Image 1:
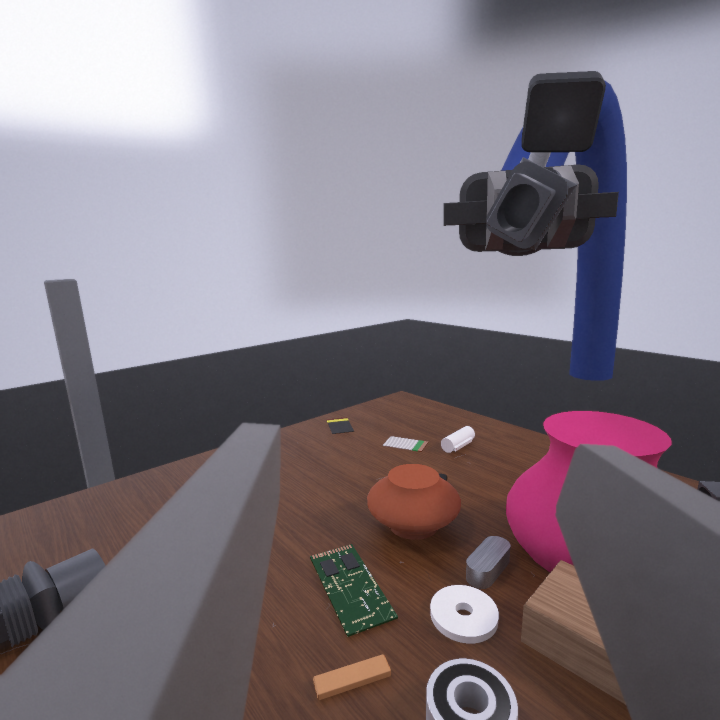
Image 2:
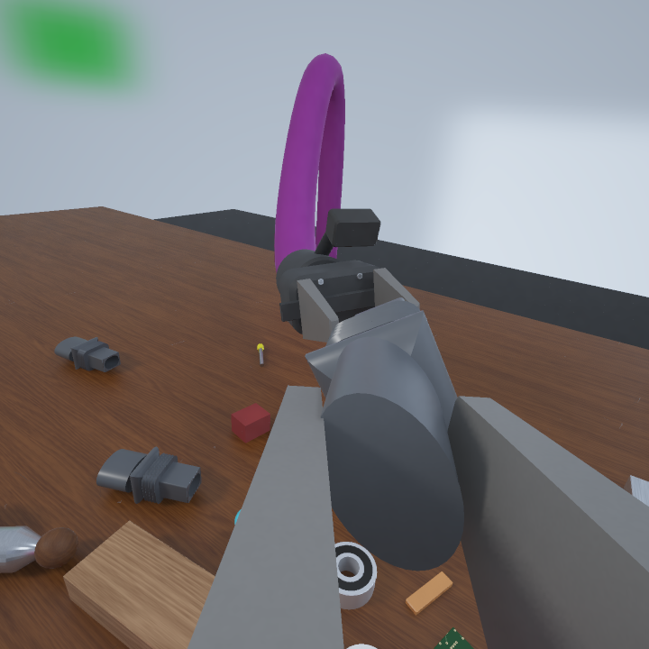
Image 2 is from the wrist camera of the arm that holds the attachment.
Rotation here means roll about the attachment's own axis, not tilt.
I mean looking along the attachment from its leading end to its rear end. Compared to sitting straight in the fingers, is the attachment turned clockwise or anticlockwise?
Clockwise
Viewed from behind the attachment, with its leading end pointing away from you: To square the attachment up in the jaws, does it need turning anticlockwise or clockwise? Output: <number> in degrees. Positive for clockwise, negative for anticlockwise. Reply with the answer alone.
29
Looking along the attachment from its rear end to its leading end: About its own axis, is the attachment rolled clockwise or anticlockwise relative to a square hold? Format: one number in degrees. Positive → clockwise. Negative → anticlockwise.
-29
